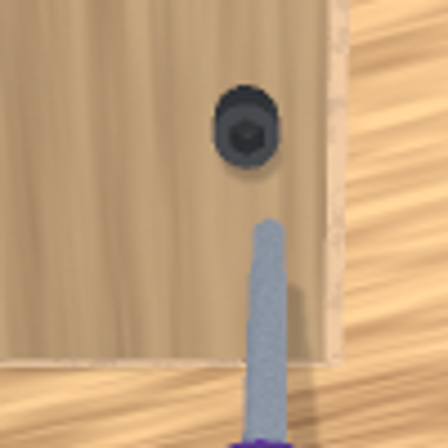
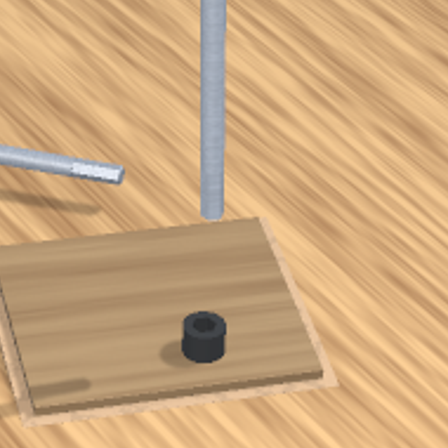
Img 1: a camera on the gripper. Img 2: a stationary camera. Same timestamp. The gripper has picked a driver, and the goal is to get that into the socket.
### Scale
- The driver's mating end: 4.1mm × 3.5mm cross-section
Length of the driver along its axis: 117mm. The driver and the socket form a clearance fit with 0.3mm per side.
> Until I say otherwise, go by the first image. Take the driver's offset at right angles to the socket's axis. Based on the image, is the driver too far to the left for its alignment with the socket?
No
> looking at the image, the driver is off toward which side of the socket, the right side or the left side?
the right side
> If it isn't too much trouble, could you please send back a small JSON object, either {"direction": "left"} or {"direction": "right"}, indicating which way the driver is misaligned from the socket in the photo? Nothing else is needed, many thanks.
{"direction": "right"}
